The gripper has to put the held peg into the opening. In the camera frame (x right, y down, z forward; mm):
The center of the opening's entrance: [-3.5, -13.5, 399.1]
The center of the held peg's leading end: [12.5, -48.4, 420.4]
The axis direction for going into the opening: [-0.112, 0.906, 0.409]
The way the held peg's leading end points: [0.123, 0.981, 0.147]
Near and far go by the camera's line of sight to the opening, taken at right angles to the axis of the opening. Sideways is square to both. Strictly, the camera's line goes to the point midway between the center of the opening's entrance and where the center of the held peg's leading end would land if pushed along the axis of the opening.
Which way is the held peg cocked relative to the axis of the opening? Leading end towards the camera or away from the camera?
towards

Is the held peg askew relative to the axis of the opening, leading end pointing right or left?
right

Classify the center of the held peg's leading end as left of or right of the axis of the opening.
right

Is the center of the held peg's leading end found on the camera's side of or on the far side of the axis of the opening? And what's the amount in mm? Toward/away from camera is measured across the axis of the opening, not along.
far side, 34 mm
